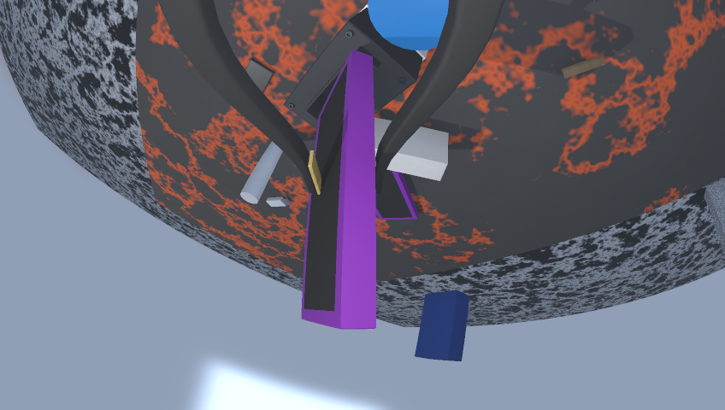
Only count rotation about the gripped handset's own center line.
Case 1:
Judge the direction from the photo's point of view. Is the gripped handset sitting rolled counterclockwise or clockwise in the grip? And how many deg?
24 degrees clockwise
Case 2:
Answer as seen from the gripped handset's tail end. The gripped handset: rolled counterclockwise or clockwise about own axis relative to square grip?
Clockwise
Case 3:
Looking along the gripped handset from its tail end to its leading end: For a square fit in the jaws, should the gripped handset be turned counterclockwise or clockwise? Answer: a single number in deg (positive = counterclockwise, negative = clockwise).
+24
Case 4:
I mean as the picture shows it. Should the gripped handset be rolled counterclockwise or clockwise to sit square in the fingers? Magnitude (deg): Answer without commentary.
24 degrees counterclockwise
